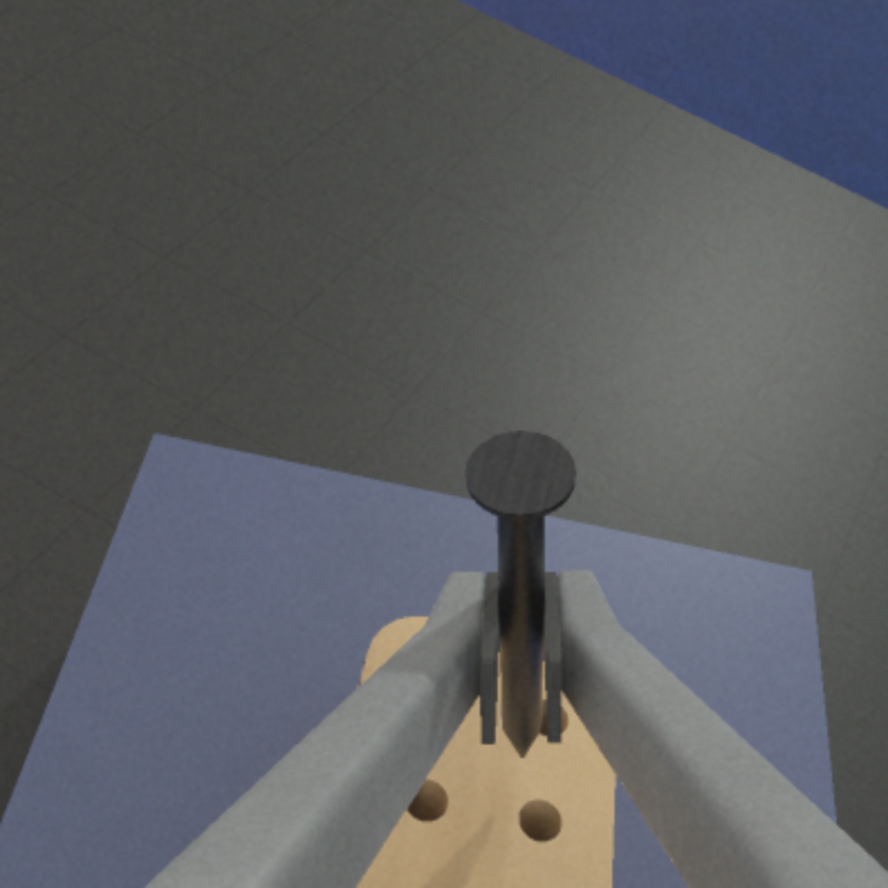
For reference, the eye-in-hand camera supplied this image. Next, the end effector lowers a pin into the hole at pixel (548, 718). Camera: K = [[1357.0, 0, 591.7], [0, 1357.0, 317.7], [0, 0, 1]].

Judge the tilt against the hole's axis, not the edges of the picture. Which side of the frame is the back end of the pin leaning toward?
Left
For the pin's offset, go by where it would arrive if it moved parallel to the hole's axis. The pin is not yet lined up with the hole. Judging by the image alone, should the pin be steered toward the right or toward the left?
Toward the right
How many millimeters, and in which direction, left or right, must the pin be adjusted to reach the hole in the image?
1.1 mm, right
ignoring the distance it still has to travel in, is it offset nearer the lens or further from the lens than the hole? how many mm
nearer the lens, 10.3 mm
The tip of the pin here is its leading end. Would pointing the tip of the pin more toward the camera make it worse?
No
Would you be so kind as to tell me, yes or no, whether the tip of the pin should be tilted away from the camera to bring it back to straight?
No
